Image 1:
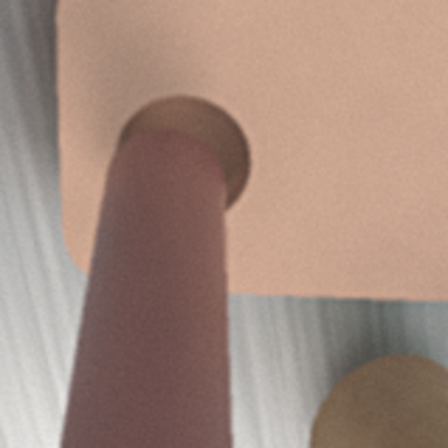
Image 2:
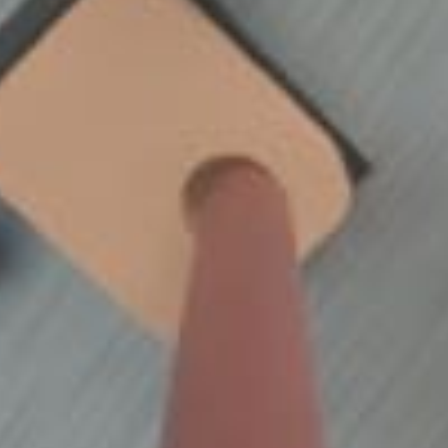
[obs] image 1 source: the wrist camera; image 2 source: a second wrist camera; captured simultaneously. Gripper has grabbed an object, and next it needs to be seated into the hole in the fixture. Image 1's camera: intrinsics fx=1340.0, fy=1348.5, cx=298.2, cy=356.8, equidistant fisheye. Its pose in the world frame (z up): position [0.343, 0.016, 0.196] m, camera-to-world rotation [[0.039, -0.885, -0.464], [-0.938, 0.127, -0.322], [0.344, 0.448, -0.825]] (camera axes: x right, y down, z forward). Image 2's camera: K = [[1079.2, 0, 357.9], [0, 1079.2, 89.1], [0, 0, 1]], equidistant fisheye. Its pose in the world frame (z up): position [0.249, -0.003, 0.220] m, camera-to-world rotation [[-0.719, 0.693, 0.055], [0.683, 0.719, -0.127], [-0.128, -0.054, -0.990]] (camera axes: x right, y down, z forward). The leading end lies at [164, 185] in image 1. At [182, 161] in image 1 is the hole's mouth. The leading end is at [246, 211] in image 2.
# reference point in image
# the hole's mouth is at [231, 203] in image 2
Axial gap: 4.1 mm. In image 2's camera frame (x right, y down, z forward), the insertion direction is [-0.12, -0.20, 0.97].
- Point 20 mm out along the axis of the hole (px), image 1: [168, 221]
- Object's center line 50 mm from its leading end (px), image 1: [149, 399]
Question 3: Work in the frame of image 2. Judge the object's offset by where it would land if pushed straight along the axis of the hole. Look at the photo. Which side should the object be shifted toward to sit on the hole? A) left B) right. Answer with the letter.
A
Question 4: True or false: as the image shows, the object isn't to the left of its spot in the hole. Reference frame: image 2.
True
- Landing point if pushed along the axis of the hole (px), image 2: [246, 204]
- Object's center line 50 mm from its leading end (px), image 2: [244, 311]
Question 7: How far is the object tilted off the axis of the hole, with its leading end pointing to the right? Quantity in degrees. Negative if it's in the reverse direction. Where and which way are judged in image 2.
1
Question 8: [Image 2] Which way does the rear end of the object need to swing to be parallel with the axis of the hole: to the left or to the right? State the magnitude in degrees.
Right, 1°
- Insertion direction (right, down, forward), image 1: [0.00, -0.46, 0.89]
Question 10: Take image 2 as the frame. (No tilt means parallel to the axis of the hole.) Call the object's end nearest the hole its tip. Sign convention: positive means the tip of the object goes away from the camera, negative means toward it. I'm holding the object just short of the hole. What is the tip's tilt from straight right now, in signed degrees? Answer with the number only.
4
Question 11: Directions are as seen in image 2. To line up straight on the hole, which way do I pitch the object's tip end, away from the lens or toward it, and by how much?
Toward the lens, 4°
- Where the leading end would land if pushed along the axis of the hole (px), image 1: [167, 173]
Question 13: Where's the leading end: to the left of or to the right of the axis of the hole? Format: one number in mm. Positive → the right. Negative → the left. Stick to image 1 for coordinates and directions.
-1.4
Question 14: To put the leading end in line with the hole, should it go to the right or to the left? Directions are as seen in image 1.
Right
